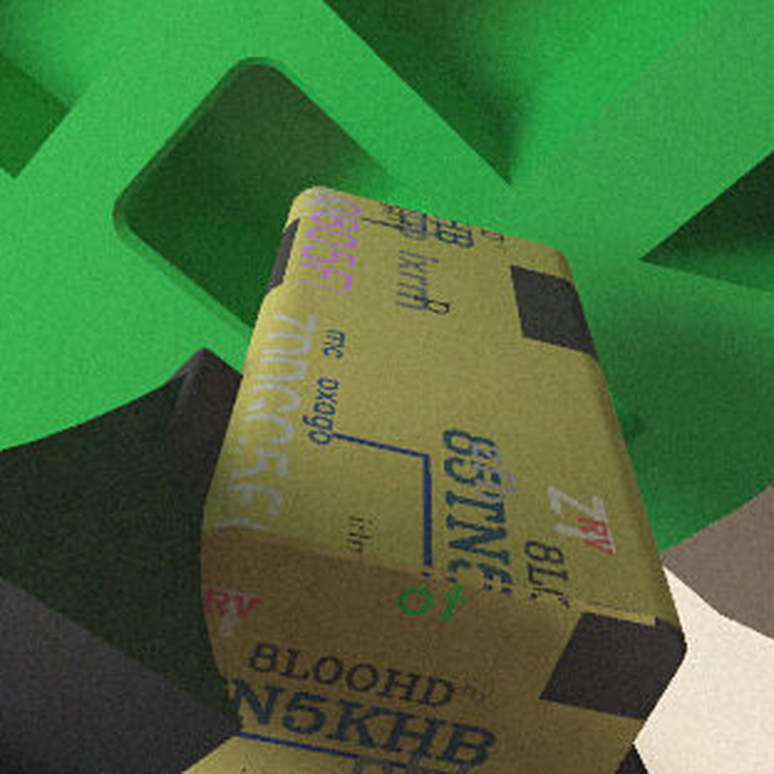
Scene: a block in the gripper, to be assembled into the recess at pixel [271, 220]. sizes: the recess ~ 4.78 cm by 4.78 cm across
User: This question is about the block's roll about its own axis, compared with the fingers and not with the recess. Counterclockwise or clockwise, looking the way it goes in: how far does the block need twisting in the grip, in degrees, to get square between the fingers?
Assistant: clockwise, 29 degrees
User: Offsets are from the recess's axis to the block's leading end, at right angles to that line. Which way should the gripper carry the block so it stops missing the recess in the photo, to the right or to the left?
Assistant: It should carry it to the left.
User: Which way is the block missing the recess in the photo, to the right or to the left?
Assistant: It's missing it to the right.
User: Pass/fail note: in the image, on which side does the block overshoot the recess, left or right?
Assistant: Right
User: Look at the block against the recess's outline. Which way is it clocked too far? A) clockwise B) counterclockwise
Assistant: B
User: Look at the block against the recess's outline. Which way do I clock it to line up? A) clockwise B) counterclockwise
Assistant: A
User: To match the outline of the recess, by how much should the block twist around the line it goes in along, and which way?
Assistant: Clockwise, 29°.
